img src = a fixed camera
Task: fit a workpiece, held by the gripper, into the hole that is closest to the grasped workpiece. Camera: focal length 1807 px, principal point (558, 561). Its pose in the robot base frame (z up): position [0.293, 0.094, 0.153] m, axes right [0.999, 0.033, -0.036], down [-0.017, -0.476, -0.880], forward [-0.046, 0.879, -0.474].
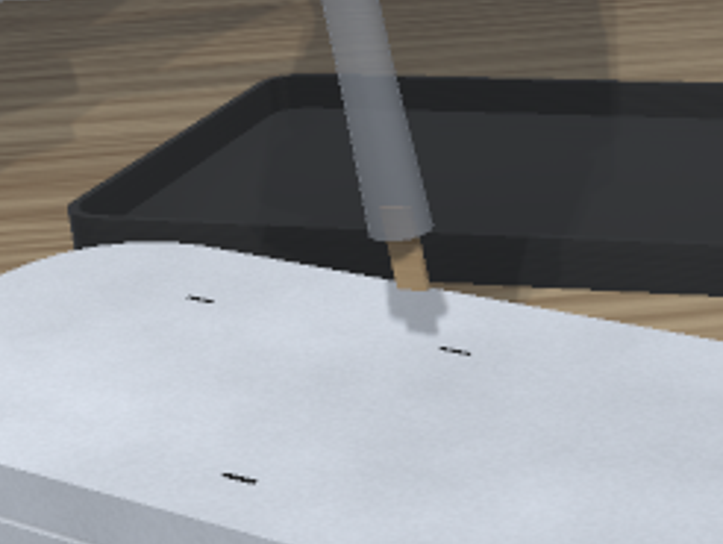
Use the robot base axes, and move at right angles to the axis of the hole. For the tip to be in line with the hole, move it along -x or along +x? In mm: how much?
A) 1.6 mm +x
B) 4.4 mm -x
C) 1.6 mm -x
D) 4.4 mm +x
D
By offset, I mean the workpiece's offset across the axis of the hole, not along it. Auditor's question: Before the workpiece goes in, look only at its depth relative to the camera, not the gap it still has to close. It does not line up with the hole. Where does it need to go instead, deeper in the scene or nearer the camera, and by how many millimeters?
Deeper in the scene, 2.9 mm
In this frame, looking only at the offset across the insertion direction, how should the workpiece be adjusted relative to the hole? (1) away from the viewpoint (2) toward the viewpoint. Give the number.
1
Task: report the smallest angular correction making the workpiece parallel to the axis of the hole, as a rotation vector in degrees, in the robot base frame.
[-3, 7, 0]
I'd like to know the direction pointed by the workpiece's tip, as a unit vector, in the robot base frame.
[0.13, 0.05, -0.99]
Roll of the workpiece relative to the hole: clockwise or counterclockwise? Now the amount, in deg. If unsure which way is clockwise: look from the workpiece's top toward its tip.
Unclear from this view: probably between 25° clockwise and 12° counterclockwise. I'd look again from closer, or from another side.
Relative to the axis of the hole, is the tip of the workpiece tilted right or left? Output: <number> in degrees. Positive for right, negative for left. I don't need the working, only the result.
7
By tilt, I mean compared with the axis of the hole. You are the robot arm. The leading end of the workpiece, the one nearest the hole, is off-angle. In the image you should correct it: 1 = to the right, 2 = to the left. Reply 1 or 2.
2
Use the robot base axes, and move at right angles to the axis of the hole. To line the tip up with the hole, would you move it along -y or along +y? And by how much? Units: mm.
+y, 3.4 mm
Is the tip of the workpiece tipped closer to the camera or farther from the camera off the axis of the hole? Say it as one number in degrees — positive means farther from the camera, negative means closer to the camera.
2
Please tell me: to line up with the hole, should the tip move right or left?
Right
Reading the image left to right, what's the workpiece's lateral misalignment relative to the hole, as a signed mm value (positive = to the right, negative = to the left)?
-4.8 mm
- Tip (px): (414, 289)
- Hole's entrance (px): (455, 351)
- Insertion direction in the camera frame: [0.04, 0.88, 0.47]
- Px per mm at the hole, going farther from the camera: 2.8
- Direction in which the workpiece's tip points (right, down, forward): [0.16, 0.85, 0.50]
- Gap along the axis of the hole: 10.0 mm
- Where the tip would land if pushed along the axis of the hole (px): (419, 361)
